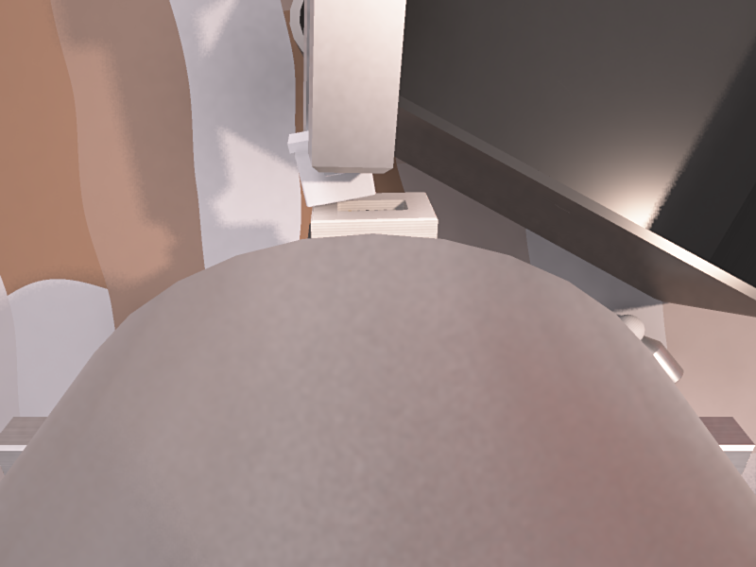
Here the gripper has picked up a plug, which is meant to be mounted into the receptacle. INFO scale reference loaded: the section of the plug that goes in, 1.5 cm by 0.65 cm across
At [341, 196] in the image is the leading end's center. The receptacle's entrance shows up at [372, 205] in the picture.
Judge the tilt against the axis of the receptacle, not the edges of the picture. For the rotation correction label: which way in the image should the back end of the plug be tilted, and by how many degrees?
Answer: Right, 9°
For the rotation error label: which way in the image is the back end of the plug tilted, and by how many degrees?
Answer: Left, 9°
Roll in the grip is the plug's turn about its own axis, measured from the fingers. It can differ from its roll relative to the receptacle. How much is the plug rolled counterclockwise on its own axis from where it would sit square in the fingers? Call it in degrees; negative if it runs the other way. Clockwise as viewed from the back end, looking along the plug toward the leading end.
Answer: -6
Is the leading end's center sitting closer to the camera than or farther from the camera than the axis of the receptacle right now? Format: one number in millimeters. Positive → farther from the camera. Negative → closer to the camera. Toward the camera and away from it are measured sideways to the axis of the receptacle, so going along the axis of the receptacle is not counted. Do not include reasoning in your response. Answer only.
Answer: -0.9
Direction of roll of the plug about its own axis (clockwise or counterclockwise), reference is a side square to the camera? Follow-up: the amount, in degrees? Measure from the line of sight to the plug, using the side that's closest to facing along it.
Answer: 3° clockwise
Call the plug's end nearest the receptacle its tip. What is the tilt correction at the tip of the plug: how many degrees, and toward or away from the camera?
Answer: 4° toward the camera
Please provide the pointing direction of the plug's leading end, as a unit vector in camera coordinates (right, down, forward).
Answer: [0.16, 0.85, 0.50]
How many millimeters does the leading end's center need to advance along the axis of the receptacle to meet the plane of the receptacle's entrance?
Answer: 2.5 mm
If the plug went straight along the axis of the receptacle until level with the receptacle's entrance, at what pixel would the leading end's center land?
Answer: [341, 207]
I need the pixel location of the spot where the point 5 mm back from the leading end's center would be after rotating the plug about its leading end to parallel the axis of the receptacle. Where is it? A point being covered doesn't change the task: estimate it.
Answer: [340, 173]
